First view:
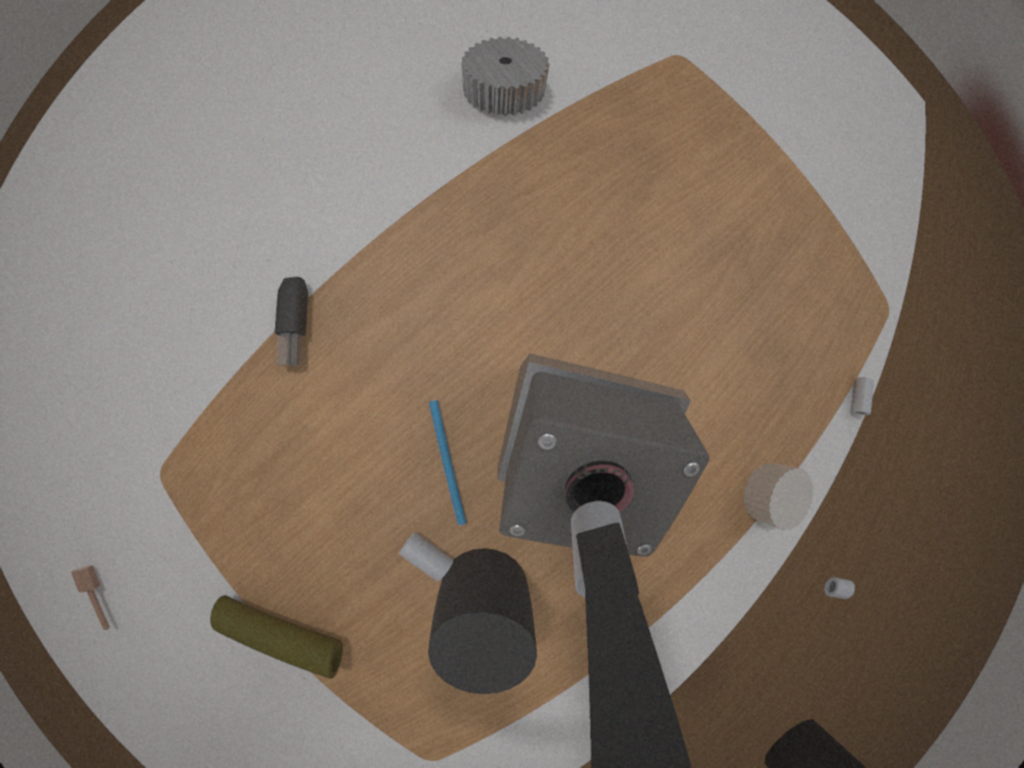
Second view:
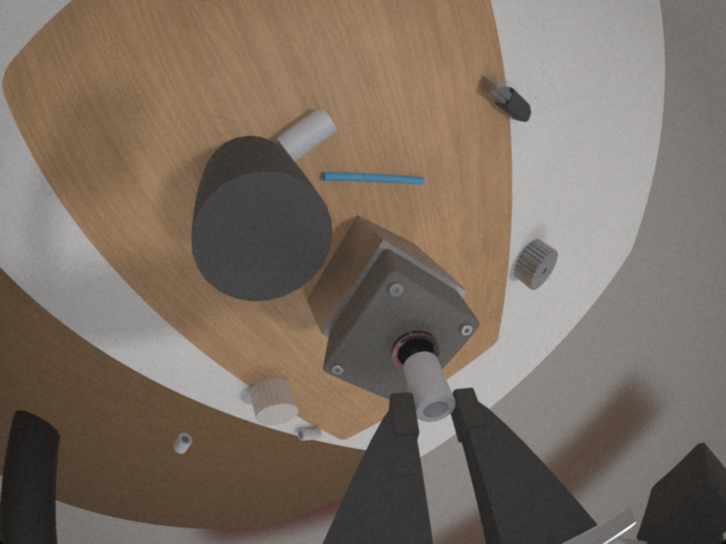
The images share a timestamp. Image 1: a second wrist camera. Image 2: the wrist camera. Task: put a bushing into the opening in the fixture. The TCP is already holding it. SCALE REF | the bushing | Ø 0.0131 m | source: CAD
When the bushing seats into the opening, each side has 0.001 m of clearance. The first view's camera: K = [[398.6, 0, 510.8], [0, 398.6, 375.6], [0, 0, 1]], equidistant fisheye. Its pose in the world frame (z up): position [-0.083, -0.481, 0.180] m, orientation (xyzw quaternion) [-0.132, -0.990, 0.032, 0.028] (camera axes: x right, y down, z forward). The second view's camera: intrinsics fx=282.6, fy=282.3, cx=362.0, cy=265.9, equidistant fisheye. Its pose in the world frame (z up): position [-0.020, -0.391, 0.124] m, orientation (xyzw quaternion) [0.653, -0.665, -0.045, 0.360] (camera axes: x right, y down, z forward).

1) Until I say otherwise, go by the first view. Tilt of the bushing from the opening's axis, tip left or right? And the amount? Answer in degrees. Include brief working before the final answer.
Tip at [595, 520]
10 mm back along its center line: [599, 547]
If it were straight, that would be at [599, 548]
The difference has a component of 0.4 px right
At about 4.1 px/mm, that's 0.4 / 4.1 = 0.1 mm
Its rear end leans asin(0.1 / 10) = 1° that way, so its tip points left
Answer: 1° left
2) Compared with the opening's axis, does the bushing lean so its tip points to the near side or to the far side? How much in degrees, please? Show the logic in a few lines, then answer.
If it were straight, the bushing would be seen about 46° from end-on
It's seen about 43° from end-on
Its rear end leans 46 - 43 = 3° to the near side, so its tip points to the far side
Answer: 3° to the far side
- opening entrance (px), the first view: [599, 495]
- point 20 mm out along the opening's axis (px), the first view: [608, 548]
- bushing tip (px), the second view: [420, 365]
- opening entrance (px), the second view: [416, 355]
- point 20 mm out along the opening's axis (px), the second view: [425, 389]
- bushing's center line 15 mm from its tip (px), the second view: [430, 394]
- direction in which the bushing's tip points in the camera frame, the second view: [-0.05, -0.34, 0.94]
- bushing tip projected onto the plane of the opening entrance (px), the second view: [416, 350]
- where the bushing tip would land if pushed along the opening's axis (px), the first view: [592, 496]
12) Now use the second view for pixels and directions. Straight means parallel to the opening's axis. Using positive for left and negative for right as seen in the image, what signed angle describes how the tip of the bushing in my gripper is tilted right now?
2°
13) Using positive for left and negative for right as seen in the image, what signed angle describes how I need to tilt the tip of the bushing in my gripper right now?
-2°
